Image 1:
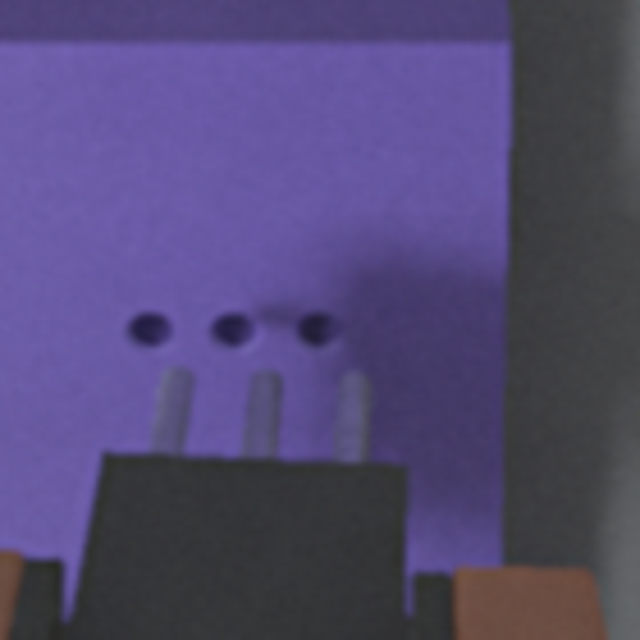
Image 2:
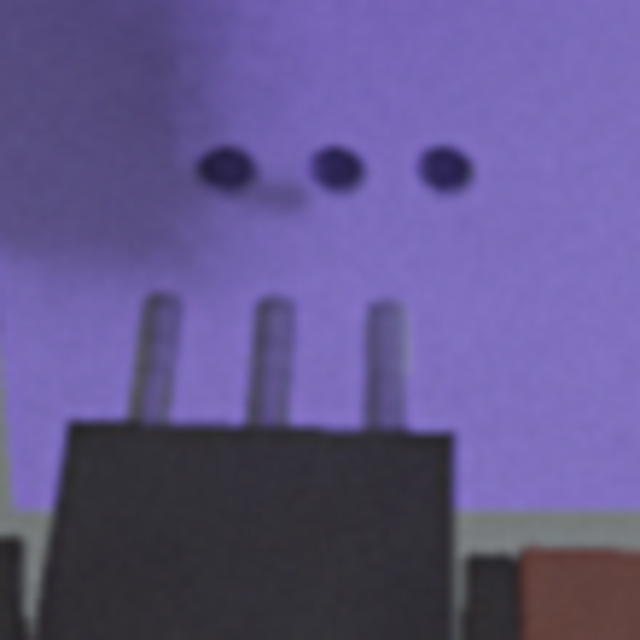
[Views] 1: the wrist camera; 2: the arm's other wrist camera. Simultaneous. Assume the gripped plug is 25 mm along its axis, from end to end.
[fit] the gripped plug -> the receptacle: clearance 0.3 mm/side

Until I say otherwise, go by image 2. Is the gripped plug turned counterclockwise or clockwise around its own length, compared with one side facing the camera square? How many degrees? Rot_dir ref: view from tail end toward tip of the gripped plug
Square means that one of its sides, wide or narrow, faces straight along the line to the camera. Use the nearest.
2.6° counterclockwise
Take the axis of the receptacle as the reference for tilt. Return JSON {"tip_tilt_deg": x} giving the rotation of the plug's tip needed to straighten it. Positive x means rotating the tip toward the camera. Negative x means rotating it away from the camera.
{"tip_tilt_deg": -2.5}
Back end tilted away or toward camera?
away
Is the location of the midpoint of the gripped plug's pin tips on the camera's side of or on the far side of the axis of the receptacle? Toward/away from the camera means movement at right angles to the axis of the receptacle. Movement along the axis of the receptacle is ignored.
Far side
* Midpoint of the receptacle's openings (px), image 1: (235, 333)
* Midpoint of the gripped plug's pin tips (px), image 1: (266, 382)
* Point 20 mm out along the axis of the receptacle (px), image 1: (203, 611)
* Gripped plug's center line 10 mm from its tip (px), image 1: (252, 516)
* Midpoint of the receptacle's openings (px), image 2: (334, 172)
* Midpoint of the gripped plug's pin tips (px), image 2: (275, 310)
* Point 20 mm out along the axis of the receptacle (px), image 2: (310, 518)
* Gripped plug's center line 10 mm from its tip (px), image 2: (259, 496)
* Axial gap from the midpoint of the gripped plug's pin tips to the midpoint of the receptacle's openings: 6 mm
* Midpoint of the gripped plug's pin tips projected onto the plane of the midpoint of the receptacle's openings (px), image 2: (284, 210)
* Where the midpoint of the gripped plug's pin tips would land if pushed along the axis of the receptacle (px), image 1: (273, 304)
